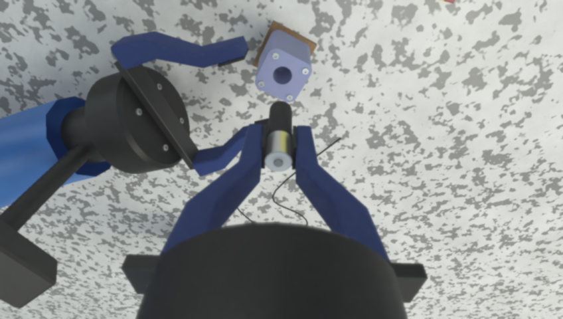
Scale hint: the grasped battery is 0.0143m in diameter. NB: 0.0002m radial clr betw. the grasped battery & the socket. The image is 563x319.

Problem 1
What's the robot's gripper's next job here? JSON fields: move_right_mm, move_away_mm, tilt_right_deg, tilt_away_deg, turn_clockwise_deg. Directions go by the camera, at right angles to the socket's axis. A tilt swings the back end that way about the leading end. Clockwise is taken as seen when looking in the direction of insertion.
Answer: {"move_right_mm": 0.0, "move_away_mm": 0.2, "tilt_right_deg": 0, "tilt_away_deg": 0, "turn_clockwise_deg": 0}
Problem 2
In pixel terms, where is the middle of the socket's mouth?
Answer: (282, 75)
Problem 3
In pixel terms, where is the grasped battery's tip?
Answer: (280, 110)
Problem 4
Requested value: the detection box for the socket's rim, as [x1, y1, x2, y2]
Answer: [272, 66, 292, 84]
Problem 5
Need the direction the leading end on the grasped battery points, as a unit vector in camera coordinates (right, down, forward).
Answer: [0.02, -0.64, 0.77]
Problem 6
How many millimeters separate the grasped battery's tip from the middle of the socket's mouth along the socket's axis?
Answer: 50.1 mm
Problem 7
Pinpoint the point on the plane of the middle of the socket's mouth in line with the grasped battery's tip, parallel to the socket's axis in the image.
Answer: (282, 75)
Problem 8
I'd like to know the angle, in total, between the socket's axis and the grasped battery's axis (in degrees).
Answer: 0°
